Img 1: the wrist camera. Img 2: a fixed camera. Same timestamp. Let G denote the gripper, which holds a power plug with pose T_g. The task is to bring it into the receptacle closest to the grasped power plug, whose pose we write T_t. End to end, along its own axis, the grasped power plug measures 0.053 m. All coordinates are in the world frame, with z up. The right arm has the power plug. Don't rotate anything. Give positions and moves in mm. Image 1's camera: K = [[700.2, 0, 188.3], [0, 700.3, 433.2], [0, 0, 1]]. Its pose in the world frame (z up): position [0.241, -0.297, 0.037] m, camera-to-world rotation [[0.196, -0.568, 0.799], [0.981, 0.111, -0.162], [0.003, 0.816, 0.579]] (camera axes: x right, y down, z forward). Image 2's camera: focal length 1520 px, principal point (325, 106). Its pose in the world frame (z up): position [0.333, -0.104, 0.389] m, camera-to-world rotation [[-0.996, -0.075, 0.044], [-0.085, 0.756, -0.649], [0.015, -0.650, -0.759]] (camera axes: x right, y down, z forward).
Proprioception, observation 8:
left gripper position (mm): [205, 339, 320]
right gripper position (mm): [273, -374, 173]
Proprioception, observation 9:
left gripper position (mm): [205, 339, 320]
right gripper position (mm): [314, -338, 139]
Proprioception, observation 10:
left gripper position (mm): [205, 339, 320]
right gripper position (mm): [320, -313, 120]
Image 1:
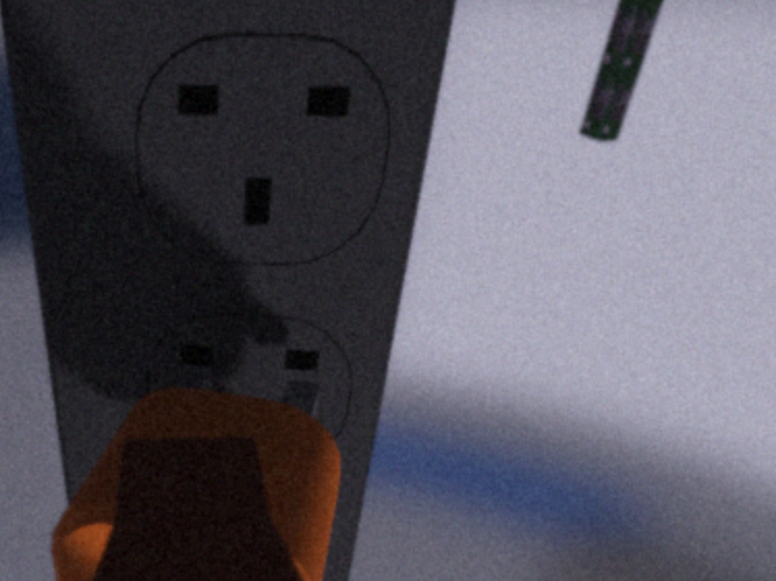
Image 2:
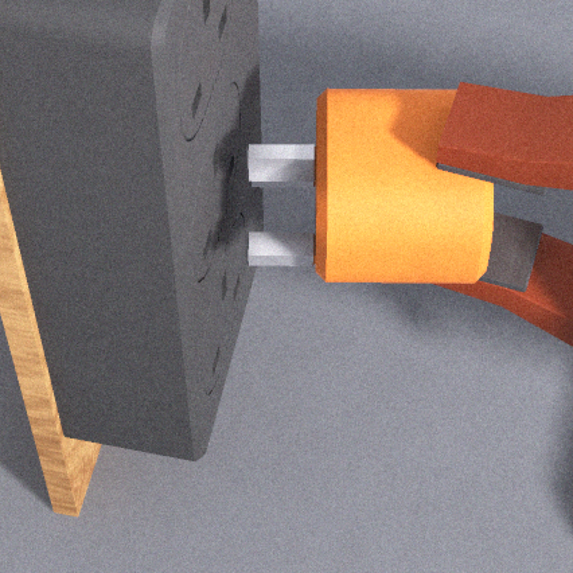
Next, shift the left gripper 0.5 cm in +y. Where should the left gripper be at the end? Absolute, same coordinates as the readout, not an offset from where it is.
[205, 344, 320]
